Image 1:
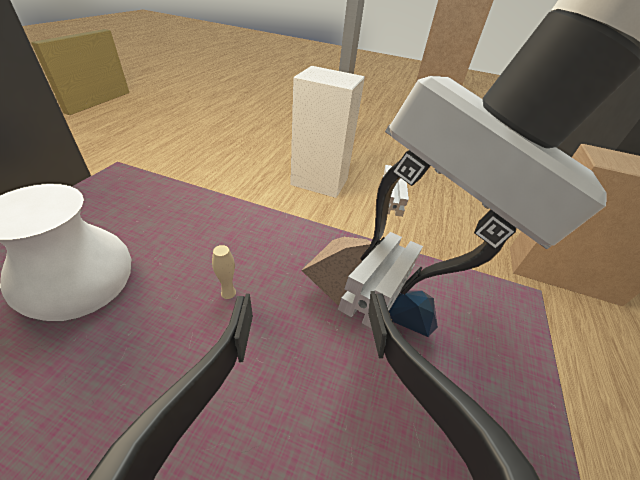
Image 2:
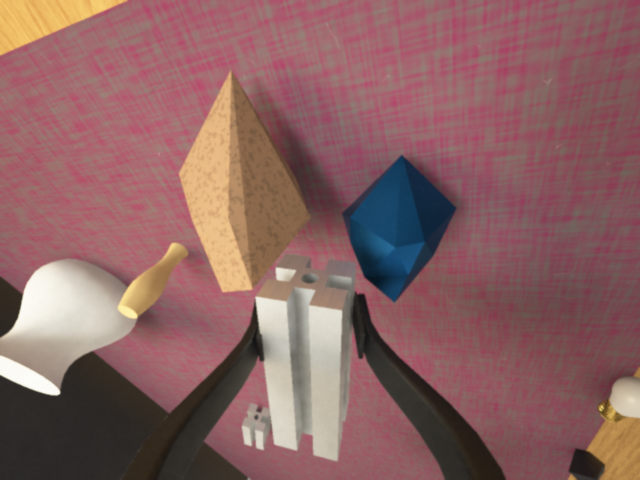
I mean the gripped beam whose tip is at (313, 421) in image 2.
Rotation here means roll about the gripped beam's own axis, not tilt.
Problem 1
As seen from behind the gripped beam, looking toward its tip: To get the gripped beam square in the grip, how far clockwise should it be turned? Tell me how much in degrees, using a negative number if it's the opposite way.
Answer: -16

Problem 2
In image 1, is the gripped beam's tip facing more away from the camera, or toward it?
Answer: Toward

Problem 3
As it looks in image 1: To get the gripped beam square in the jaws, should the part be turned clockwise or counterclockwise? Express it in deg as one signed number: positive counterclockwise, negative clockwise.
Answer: -16
